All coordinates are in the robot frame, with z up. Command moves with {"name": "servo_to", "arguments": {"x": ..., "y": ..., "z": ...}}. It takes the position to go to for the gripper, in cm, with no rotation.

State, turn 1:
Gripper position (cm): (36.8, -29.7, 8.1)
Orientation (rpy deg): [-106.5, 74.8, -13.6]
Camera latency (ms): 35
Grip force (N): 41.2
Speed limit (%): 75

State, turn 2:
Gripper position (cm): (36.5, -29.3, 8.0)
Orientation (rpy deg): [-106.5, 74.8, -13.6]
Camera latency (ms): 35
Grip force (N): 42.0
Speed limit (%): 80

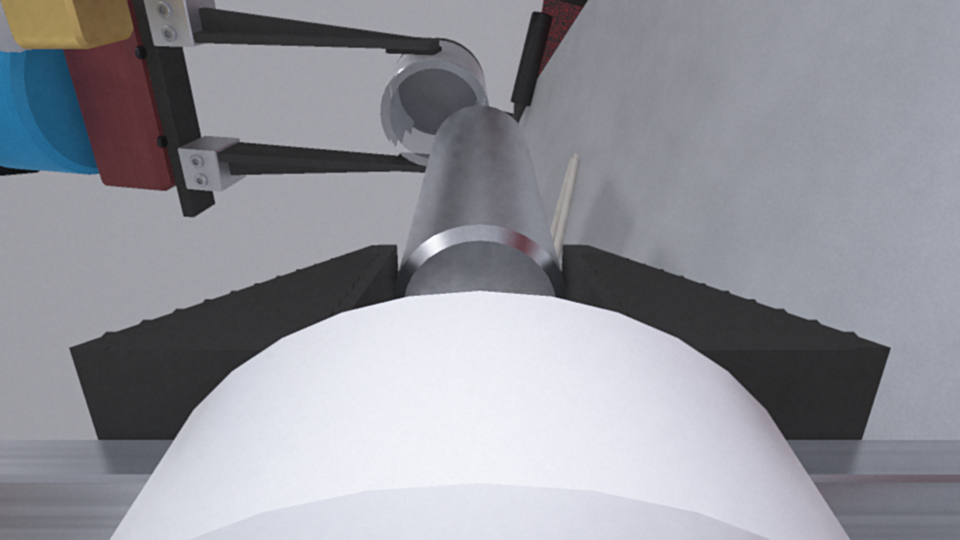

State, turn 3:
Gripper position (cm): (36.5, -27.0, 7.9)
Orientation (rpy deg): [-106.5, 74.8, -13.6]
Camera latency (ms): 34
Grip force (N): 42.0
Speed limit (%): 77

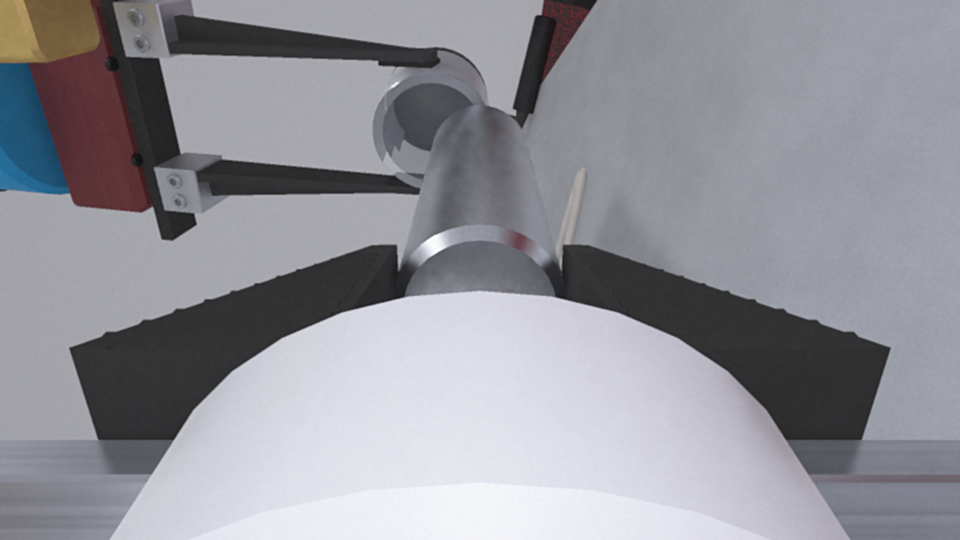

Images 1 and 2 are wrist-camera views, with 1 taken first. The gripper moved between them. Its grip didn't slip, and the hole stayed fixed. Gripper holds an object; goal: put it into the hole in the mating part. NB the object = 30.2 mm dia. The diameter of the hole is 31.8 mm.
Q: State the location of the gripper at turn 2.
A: (36.5, -29.3, 8.0)
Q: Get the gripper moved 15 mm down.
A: {"name": "servo_to", "arguments": {"x": 36.5, "y": -27.0, "z": 6.4}}
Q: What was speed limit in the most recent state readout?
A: 77%
